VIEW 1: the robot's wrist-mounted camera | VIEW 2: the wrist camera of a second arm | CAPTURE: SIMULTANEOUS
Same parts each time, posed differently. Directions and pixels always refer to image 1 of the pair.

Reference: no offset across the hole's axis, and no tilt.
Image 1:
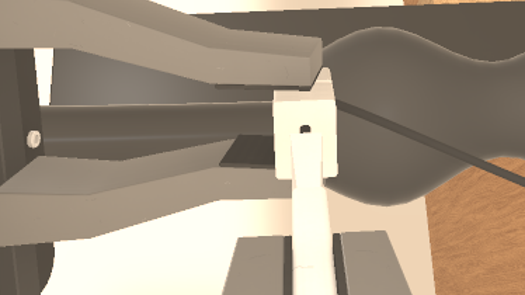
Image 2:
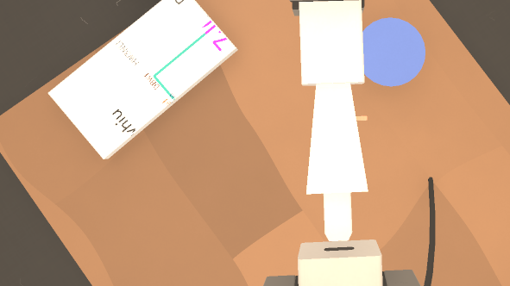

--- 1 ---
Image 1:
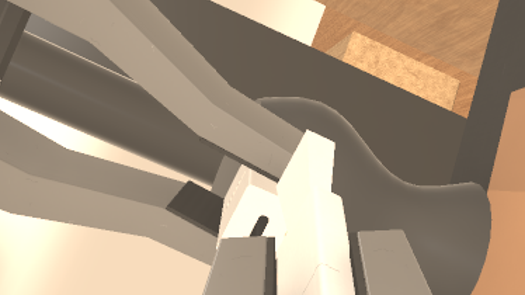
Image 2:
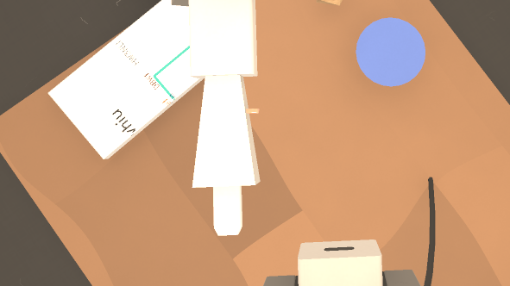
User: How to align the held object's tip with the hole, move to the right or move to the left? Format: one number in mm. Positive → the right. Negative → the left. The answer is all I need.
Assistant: -10

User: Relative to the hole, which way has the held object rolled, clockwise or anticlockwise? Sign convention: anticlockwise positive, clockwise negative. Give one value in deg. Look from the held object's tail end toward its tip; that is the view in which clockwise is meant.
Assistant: -1

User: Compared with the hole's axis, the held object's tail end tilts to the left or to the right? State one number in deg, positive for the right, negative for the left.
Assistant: 0

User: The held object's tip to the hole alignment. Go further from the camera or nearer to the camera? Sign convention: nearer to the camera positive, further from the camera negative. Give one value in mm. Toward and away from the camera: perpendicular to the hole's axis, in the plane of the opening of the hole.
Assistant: -23
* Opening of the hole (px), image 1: (258, 228)
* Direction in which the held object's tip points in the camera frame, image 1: [-0.05, -0.19, 0.98]
